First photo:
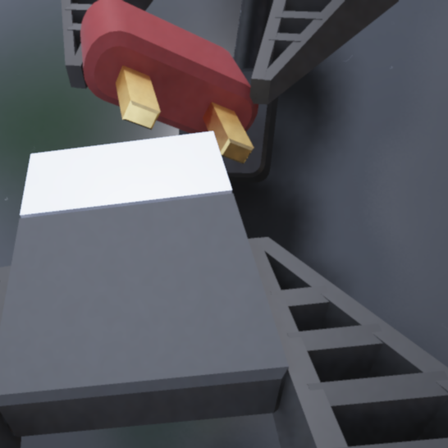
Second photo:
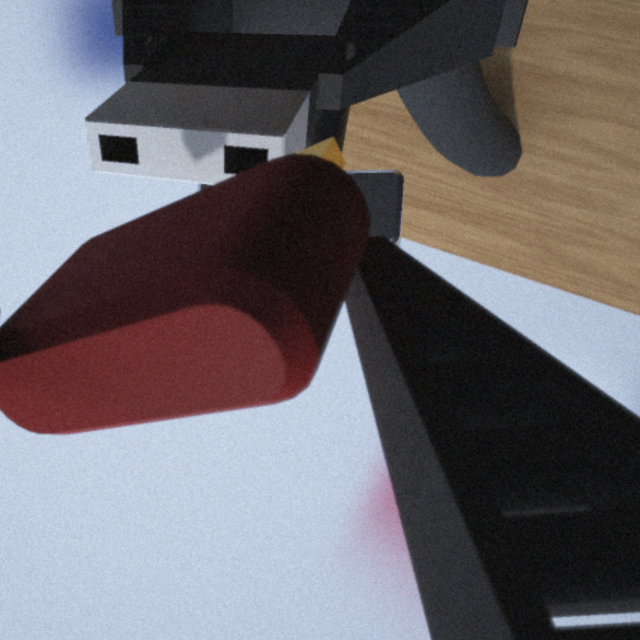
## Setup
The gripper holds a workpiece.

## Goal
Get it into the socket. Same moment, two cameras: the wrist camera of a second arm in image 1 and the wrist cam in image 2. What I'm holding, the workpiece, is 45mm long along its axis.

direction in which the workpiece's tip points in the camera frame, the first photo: [0.10, 0.73, -0.68]
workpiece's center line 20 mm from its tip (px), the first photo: [174, 92]
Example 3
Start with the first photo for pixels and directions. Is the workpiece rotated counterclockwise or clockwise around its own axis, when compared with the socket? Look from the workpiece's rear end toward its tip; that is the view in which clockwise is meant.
counterclockwise
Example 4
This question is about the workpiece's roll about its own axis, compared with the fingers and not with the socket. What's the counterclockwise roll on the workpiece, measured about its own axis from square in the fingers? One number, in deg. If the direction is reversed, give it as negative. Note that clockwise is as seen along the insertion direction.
28
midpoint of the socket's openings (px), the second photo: [180, 155]
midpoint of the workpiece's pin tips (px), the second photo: [251, 185]
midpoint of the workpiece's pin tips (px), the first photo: [191, 135]
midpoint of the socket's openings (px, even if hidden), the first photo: [124, 164]
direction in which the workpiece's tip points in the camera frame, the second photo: [0.42, -0.60, 0.68]
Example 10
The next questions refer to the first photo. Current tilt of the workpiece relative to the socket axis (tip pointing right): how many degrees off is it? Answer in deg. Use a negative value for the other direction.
3
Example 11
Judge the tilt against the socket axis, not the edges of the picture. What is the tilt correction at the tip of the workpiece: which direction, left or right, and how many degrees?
Left, 3°
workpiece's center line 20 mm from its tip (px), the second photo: [201, 254]
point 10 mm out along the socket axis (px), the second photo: [157, 182]
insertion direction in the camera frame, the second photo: [0.37, -0.62, 0.69]
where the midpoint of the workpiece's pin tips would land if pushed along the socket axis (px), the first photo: [196, 154]
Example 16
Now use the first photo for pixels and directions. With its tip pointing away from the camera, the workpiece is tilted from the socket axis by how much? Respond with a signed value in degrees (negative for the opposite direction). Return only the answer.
0
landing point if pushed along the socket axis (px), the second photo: [263, 165]
